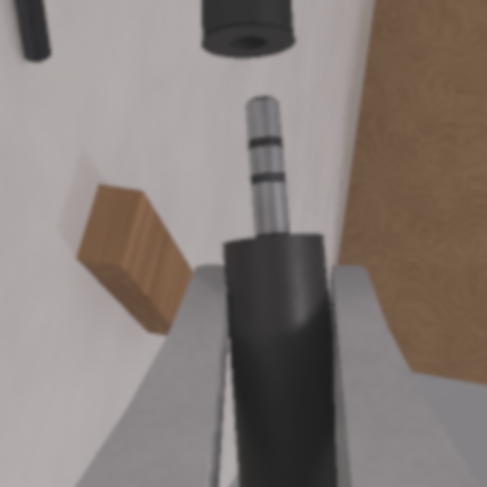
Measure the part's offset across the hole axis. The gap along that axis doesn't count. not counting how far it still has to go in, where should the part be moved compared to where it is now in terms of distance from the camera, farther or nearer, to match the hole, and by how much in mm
nearer, 3.6 mm

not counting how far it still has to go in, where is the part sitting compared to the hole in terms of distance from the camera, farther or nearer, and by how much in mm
farther, 3.6 mm

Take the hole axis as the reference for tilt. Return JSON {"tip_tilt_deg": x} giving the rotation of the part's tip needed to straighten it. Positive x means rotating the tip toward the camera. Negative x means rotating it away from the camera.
{"tip_tilt_deg": -3}

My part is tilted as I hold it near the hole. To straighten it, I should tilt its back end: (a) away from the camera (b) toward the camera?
b

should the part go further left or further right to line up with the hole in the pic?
further left

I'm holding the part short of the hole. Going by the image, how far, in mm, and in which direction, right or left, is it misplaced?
1.0 mm, right

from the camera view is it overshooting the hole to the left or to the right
to the right
